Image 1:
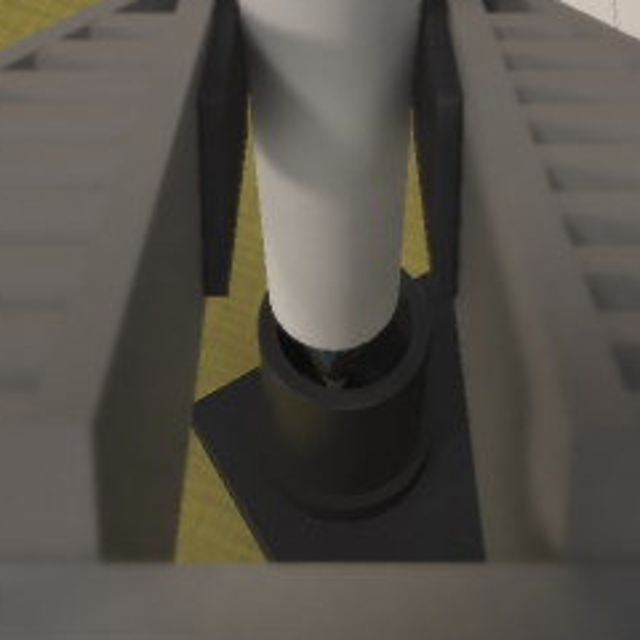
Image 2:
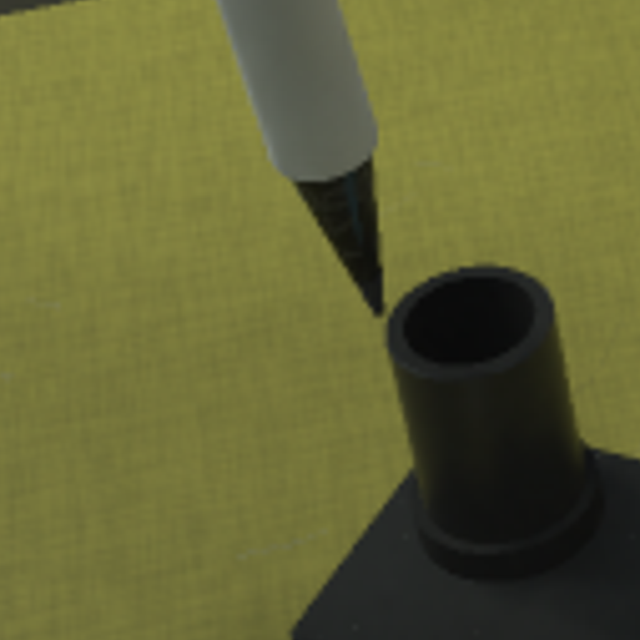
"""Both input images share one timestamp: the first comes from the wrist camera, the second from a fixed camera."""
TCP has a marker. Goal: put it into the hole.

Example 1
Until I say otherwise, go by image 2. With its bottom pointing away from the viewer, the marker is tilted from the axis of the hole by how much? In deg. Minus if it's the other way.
1
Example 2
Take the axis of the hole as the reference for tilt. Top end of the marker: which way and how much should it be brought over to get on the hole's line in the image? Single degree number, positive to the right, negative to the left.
3°
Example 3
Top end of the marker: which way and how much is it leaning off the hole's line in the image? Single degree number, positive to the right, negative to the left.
-3°
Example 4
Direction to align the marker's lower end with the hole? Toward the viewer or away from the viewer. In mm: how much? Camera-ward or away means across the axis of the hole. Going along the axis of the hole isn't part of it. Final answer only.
Away, 3 mm
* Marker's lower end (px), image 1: [335, 386]
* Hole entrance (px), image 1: [344, 324]
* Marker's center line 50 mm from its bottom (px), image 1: [333, 236]
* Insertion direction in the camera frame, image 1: [0.00, 0.61, 0.79]
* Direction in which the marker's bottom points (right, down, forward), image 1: [0.01, 0.56, 0.83]
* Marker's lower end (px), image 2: [379, 313]
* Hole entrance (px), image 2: [469, 320]
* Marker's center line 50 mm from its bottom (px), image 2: [300, 70]
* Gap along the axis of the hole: 9 mm
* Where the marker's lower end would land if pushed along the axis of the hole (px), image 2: [389, 353]
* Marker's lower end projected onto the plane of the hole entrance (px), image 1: [334, 409]
